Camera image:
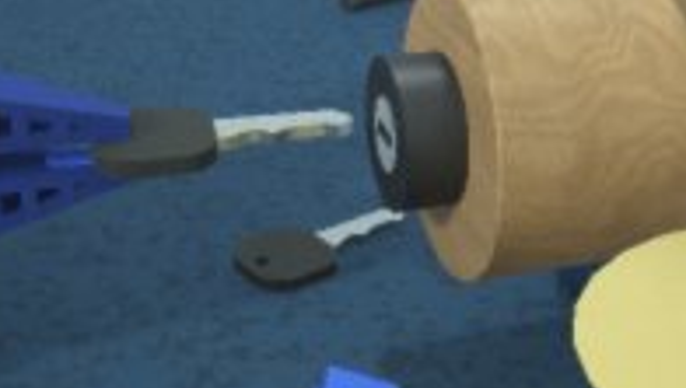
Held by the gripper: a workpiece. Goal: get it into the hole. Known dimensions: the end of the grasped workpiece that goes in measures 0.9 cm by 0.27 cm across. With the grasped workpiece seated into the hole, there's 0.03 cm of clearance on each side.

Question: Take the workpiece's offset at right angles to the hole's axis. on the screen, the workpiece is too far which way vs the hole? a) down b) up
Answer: b
